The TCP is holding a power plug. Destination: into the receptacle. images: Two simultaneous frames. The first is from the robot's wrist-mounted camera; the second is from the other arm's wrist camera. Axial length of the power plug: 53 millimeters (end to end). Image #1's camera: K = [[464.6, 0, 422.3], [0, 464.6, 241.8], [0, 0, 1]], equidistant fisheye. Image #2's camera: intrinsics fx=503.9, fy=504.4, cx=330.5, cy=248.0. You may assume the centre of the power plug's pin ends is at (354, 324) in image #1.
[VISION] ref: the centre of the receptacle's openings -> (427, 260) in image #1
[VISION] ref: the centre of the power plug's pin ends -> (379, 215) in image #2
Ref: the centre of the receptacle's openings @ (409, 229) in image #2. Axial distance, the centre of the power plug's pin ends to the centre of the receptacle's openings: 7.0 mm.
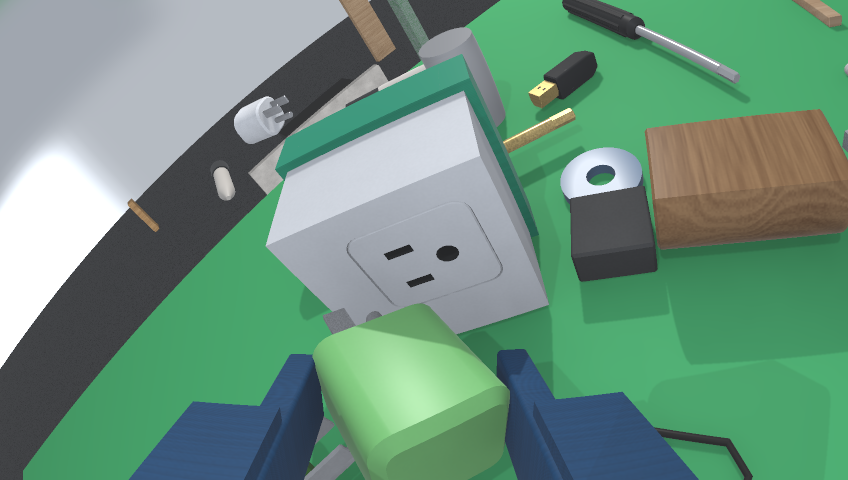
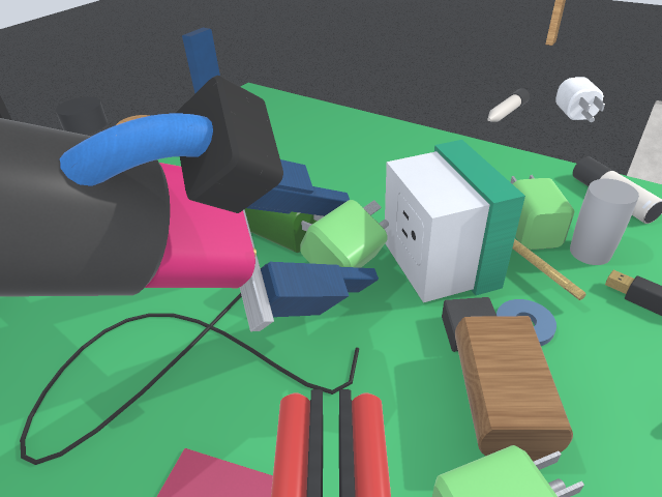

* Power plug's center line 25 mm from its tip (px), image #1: (391, 379)
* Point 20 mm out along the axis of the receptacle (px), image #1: (431, 323)
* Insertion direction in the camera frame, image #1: [-0.04, -0.70, 0.71]
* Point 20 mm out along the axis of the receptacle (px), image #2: (376, 237)
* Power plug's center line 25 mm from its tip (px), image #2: (353, 235)
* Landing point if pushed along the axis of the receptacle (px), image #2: (390, 213)
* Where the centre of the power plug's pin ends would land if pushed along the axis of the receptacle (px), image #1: (355, 304)
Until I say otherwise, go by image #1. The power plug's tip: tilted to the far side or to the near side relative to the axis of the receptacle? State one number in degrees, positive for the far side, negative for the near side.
18
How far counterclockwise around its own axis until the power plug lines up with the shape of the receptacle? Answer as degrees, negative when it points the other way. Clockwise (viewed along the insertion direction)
26
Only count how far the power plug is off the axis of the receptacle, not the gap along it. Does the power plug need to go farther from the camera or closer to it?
Closer to the camera, by 19.4 mm.
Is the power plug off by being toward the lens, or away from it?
Away from the lens, 19.4 mm.
